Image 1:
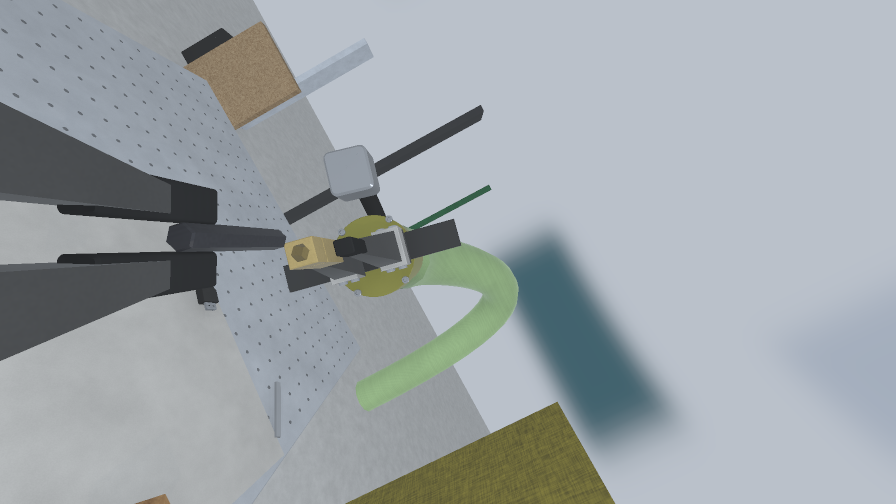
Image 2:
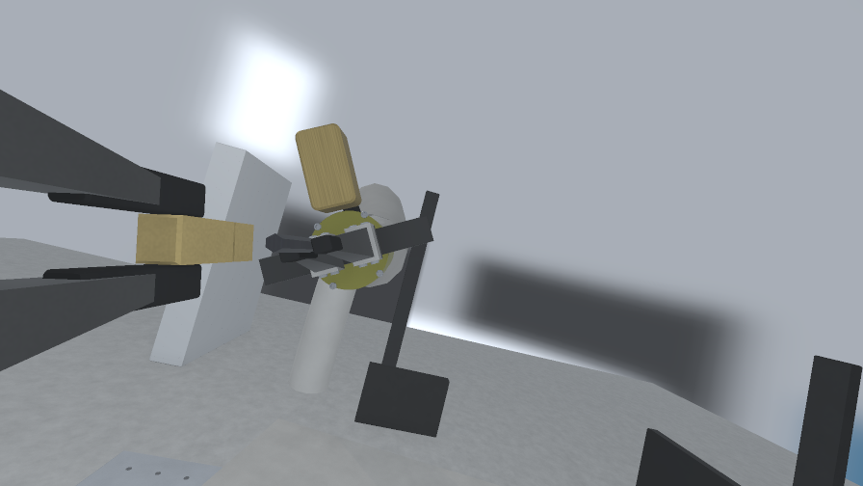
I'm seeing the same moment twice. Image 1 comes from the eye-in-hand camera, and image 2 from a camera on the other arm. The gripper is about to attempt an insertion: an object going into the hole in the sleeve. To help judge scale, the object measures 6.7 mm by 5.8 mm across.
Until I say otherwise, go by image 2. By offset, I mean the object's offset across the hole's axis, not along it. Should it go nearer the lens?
No

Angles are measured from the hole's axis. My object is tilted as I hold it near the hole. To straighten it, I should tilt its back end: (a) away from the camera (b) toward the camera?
b

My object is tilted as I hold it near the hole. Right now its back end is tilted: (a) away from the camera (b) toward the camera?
a
